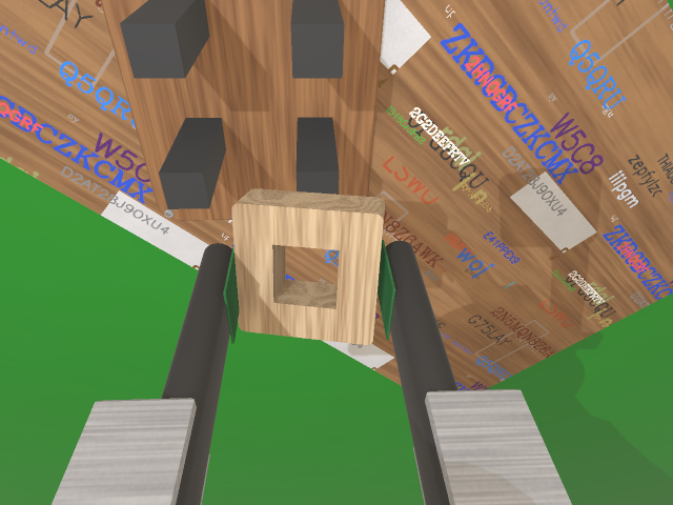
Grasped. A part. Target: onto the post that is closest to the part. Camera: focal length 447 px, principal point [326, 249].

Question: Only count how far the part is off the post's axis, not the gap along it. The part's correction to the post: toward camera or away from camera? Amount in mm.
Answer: Toward camera, 3.3 mm.

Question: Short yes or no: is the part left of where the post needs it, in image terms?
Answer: Yes

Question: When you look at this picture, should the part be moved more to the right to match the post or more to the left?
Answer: right

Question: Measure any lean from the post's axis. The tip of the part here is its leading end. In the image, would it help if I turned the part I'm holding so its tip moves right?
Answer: No

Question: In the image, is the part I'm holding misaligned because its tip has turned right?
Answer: Yes

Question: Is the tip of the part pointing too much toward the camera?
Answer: No
